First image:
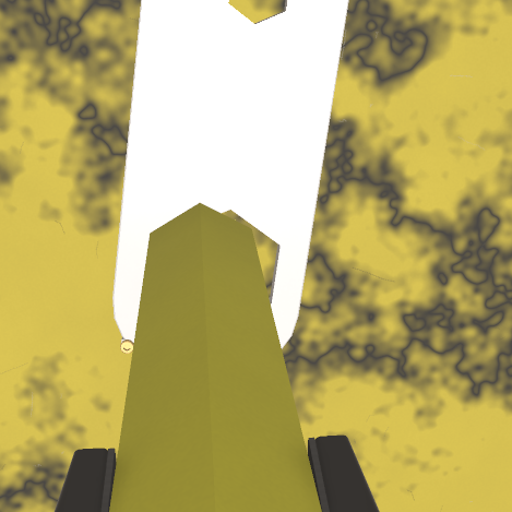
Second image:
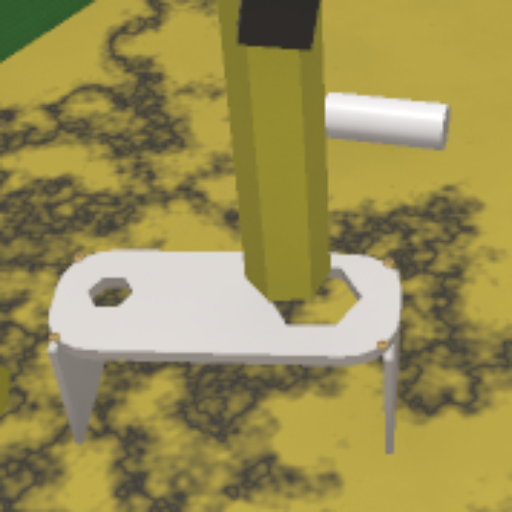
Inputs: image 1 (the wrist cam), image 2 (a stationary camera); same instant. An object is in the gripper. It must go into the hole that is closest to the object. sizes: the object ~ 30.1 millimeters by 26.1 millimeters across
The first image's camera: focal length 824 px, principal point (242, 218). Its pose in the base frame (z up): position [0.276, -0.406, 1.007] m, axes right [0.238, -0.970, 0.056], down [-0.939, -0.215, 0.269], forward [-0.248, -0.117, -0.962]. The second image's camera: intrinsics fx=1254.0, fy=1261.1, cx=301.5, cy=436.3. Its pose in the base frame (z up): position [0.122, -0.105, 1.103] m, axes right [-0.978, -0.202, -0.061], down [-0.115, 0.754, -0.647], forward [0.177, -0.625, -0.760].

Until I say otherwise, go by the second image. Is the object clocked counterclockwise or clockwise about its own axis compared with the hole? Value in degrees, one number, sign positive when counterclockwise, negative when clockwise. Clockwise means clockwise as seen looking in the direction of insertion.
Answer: 9
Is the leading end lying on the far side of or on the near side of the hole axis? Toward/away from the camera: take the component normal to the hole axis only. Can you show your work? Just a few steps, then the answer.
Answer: The second image: leading end at (288, 274), hole at (314, 296)
The first image: leading end at (202, 258), hole at (222, 269)
Let g be the gap along the axis, d the offset away from the second image's camera, and s the offset to the right in the second image
s ≈ -8.8 mm
In the second image it looks 8.1 mm out along the axis: 0.73 g + 0.68 d + 0.01 s = 8.1
In the first image it looks -5.0 mm across the axis (right is positive): 1.0 d - 0.07 s = -5.0
Solving: g = 16.4 mm, d = -5.6 mm
Final answer: near side
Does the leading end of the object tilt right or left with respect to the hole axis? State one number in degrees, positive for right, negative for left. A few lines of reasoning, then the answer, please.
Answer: Leading end at (288, 274)
50 mm back along its center line: (280, 157)
If it were straight, that would be at (277, 158)
The difference has a component of 2.9 px right
At about 3.11 px/mm, that's 2.9 / 3.11 = 0.9 mm
Its rear end leans asin(0.9 / 50) = 1° that way, so its leading end points left
Final answer: -1
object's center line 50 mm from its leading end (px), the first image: (206, 341)
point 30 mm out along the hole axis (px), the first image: (226, 309)
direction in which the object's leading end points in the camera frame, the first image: [-0.06, -0.29, 0.96]
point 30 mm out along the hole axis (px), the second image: (309, 232)
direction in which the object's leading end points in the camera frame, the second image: [0.04, 0.65, 0.76]
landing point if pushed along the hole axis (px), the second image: (291, 308)
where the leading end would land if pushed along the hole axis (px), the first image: (201, 239)
